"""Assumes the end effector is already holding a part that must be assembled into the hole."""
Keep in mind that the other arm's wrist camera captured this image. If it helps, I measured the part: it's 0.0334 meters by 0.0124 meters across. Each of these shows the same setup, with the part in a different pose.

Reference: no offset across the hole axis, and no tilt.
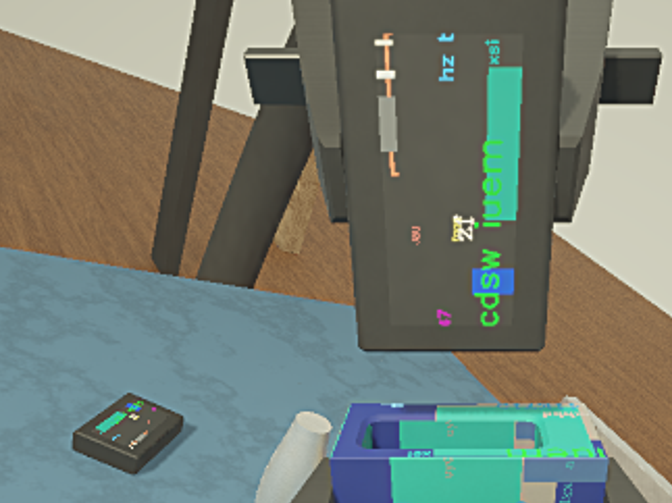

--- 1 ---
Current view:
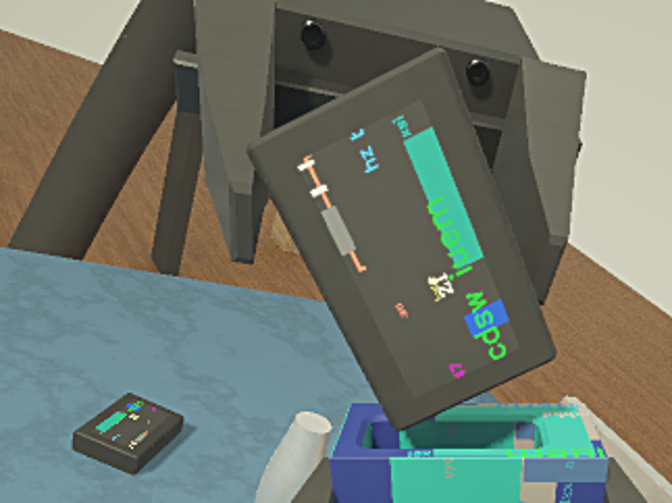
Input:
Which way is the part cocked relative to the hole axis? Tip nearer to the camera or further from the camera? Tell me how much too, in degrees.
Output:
0 deg
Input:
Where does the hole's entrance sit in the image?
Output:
(452, 430)
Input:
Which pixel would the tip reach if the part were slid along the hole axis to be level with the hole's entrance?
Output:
(471, 431)

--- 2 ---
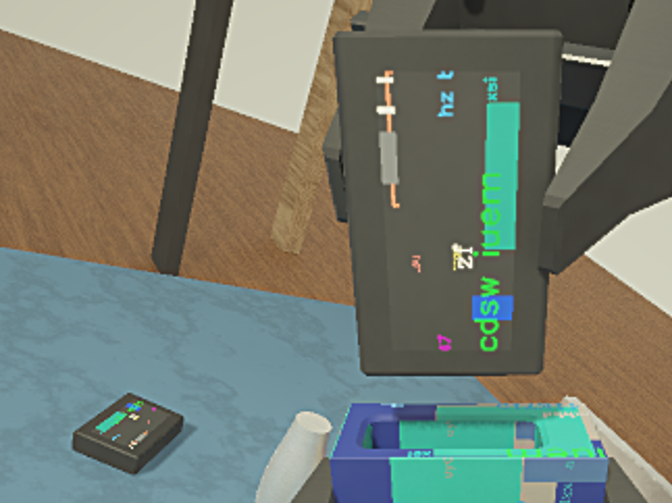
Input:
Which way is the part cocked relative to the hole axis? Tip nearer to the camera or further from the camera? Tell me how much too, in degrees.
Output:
0 deg
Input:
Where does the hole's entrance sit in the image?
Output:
(452, 430)
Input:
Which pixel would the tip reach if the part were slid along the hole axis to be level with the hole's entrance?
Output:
(452, 430)

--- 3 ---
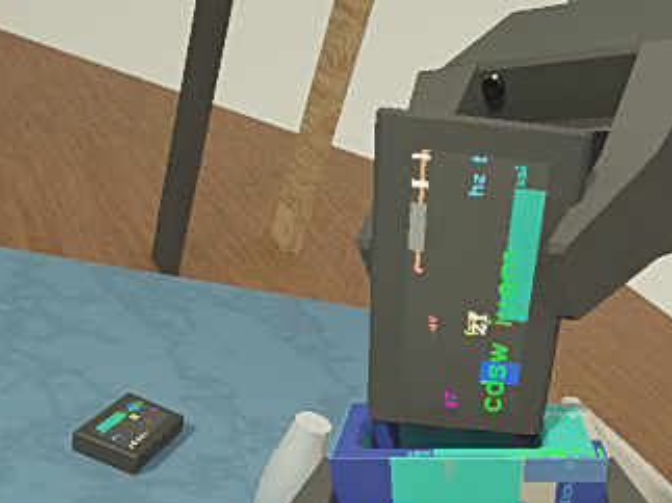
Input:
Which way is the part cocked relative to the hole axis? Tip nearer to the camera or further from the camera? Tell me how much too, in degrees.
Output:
0 deg
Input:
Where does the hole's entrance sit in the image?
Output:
(452, 430)
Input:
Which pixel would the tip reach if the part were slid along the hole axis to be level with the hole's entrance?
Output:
(454, 430)

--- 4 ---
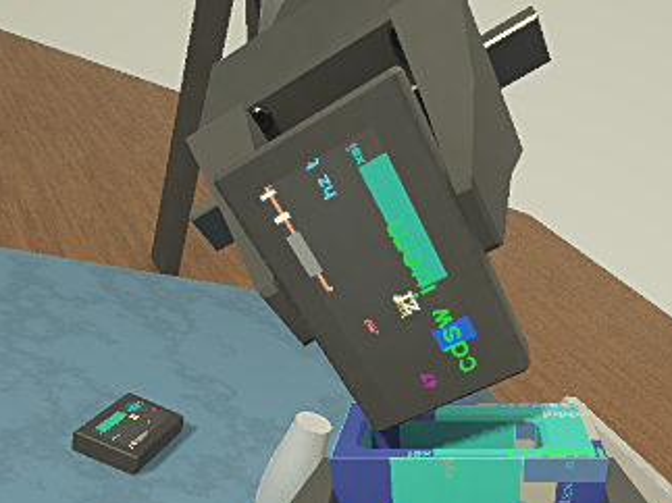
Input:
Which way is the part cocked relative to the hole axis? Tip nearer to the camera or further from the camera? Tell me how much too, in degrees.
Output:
Further, 4 deg
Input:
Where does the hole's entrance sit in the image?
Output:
(452, 430)
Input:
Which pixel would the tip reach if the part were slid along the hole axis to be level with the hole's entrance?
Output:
(452, 425)

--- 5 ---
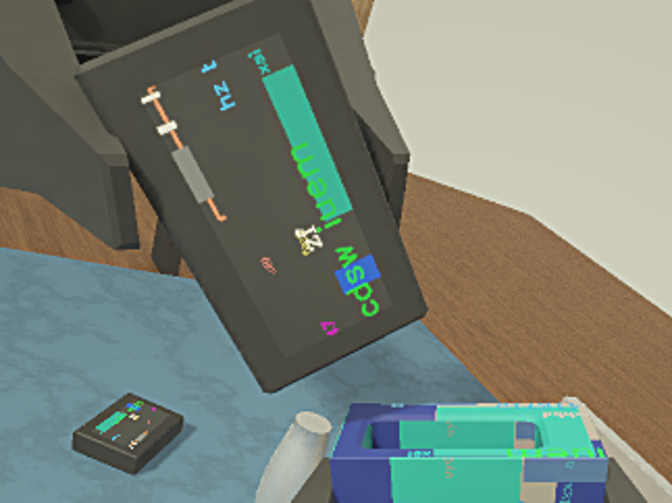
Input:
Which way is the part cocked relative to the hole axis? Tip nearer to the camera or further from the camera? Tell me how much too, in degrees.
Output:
Further, 7 deg
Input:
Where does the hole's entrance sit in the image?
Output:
(452, 430)
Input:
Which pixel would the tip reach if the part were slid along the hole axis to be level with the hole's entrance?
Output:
(350, 429)
